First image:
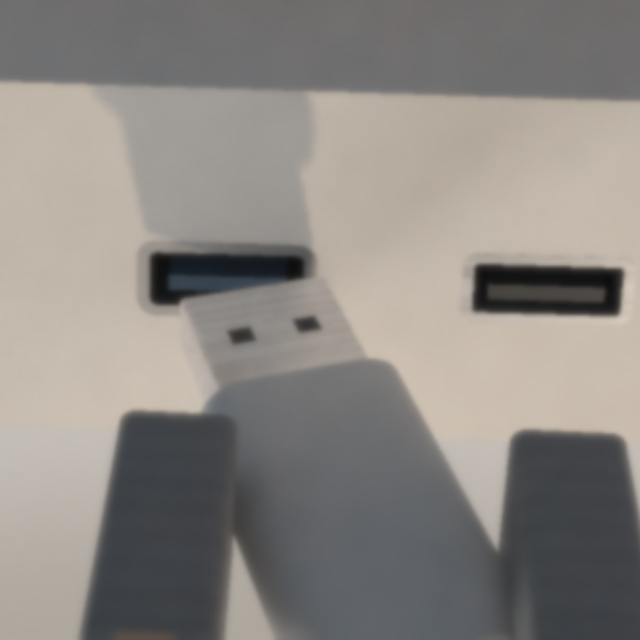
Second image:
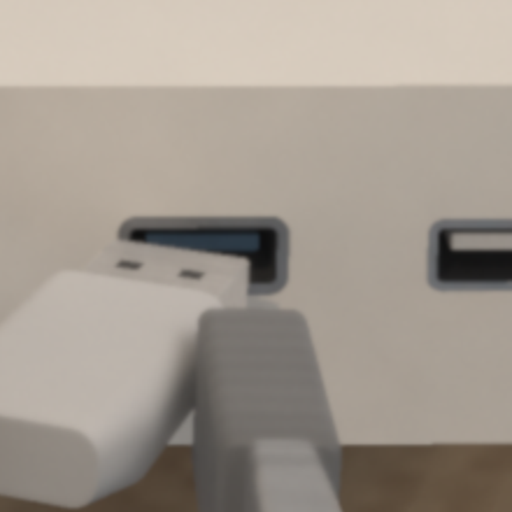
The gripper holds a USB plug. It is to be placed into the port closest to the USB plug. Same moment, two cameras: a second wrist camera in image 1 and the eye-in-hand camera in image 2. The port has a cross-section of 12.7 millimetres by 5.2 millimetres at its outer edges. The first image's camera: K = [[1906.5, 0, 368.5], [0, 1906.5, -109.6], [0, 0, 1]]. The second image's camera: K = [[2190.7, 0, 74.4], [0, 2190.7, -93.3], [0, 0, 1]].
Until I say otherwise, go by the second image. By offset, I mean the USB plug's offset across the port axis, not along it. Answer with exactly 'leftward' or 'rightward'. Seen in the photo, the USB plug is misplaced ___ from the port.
leftward
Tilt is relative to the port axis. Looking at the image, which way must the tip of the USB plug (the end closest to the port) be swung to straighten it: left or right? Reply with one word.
left
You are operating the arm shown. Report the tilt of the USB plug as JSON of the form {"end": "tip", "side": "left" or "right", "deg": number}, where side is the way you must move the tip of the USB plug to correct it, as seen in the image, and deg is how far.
{"end": "tip", "side": "left", "deg": 19}
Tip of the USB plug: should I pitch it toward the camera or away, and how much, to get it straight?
Toward, 7°
